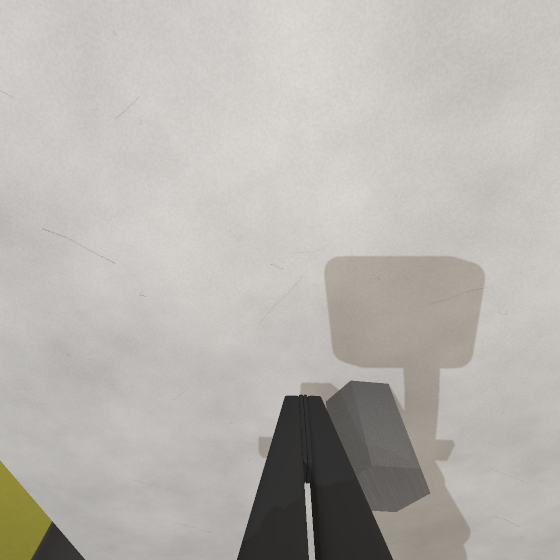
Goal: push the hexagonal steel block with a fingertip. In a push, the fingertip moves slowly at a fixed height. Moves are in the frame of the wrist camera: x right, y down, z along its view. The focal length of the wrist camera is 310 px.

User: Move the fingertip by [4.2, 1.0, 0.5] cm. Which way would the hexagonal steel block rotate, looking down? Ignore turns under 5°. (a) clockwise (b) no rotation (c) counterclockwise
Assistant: a

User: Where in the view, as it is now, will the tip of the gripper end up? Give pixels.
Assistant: [401, 424]

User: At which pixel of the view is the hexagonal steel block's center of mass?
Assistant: [371, 442]

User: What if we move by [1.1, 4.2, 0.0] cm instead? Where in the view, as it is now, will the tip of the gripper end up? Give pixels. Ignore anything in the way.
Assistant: [329, 511]

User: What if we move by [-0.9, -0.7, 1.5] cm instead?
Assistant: [279, 376]

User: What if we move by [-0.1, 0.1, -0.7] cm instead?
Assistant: [301, 416]
